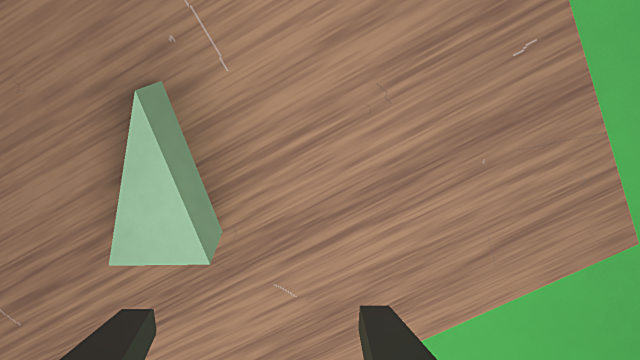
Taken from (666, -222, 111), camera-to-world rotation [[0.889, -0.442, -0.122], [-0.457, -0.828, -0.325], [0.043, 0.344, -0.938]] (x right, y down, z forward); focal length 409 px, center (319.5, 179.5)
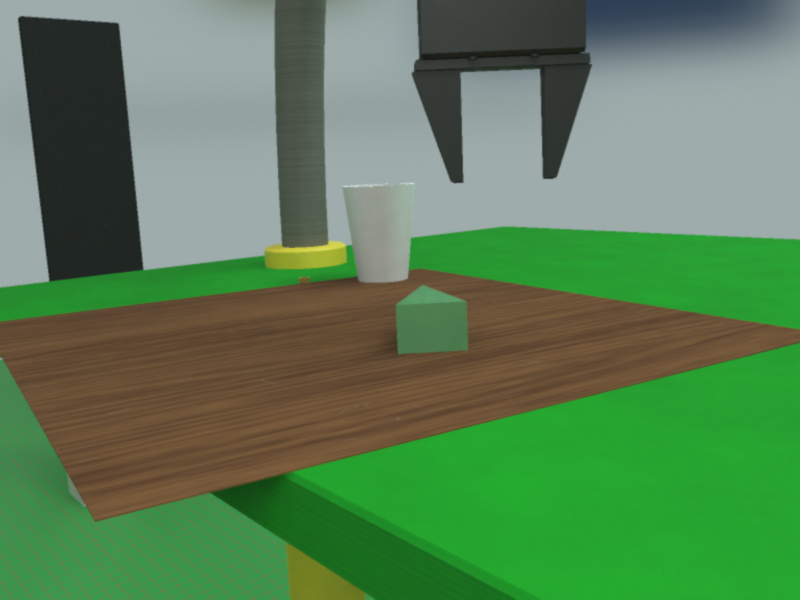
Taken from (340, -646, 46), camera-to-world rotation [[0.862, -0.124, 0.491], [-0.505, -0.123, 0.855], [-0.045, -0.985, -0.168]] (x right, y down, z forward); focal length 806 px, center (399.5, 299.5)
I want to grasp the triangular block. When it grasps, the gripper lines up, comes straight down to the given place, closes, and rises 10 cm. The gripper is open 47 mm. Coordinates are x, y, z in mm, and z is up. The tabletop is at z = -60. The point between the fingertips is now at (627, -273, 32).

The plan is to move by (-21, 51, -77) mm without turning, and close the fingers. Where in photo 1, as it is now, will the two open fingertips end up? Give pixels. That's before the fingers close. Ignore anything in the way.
(95, 106) and (223, 107)

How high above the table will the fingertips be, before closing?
15 mm

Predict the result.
It's held firmly, and lifts cleanly.

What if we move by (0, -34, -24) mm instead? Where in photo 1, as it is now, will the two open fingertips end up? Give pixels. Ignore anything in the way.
(245, 346) and (394, 343)

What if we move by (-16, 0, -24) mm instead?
(137, 285) and (300, 283)

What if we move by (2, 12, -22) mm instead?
(162, 229) and (337, 228)
